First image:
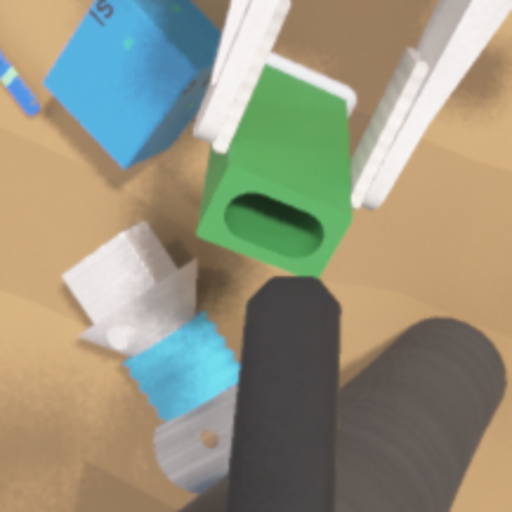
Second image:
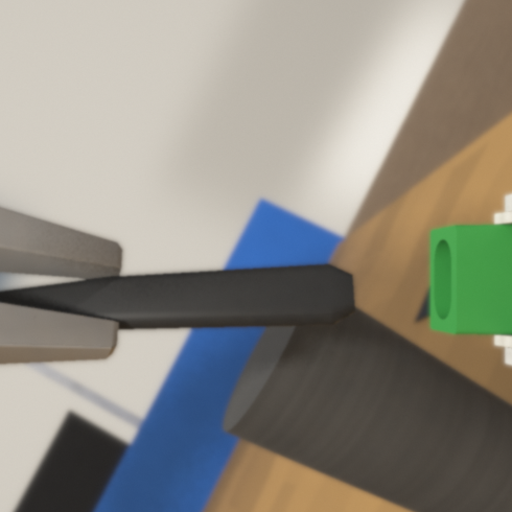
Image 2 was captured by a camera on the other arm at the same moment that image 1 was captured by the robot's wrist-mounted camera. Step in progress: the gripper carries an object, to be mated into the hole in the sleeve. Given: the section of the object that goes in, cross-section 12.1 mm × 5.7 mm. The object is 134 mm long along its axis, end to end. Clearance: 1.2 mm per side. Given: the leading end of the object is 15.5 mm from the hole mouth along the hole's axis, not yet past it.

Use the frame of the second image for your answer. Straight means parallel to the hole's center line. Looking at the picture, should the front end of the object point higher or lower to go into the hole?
lower
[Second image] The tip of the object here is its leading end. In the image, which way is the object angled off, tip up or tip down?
Tip up
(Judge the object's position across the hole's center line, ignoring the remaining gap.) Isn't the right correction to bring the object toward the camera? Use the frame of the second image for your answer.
No
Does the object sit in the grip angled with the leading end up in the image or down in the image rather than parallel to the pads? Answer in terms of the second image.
down
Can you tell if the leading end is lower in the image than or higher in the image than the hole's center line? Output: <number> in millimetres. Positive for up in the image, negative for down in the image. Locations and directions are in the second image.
-2
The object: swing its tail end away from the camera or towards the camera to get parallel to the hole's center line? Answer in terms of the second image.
towards
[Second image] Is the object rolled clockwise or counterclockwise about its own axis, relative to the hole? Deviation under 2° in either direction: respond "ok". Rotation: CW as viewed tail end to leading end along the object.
counterclockwise
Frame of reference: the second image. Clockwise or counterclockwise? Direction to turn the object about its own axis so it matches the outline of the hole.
clockwise
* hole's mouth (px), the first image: (274, 226)
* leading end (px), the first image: (295, 285)
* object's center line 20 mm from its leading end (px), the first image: (286, 410)
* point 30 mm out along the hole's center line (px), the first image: (266, 362)
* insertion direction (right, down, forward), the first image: [-0.01, -0.62, 0.78]
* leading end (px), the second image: (354, 292)
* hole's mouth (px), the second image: (442, 279)
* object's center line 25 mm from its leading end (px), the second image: (215, 298)
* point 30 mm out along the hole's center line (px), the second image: (269, 279)
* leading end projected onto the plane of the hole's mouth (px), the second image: (447, 293)
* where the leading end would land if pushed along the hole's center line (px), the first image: (296, 220)
